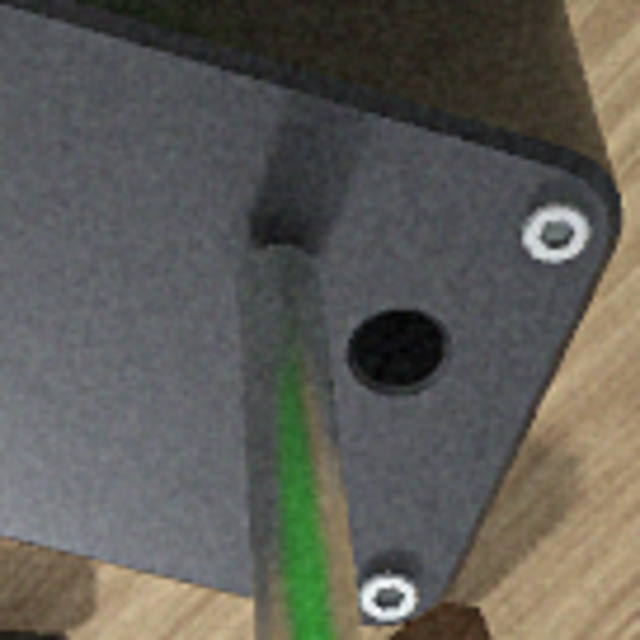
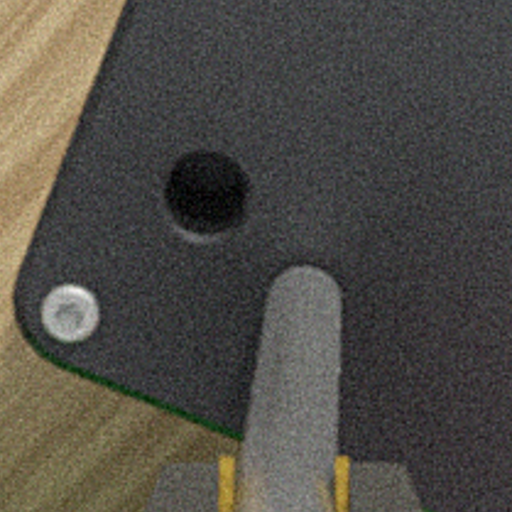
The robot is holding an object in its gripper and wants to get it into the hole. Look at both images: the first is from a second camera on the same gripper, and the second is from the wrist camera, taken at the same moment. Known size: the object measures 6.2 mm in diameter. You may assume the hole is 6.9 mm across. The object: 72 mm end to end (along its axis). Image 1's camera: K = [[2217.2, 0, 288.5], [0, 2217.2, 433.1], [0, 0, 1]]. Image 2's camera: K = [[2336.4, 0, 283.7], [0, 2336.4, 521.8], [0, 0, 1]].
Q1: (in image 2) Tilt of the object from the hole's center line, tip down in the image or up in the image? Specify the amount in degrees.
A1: 2° down
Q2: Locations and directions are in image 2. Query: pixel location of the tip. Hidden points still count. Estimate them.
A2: (304, 302)
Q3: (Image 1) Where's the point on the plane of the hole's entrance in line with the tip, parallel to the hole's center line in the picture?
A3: (278, 263)
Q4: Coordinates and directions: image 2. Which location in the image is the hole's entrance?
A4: (204, 197)
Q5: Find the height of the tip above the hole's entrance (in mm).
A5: 2.4
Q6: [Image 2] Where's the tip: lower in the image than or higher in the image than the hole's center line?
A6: lower
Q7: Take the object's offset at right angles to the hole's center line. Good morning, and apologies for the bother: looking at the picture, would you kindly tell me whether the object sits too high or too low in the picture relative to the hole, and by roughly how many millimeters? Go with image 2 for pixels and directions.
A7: Too low, by 8.5 mm
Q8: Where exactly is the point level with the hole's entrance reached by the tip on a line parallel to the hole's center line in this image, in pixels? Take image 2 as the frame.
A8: (303, 295)
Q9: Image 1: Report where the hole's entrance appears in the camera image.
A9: (399, 353)
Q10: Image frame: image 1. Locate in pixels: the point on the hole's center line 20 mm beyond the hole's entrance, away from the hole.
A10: (417, 515)
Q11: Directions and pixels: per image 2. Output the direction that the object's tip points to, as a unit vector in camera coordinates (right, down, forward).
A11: [0.03, -0.30, 0.95]
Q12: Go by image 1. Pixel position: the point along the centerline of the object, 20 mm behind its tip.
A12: (292, 450)
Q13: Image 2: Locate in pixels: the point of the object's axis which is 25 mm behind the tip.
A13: (297, 372)
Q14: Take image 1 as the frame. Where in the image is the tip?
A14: (278, 281)
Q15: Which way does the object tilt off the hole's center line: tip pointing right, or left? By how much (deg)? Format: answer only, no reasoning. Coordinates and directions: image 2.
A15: 2° right
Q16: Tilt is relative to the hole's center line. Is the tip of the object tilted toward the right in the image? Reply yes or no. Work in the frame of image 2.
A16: yes
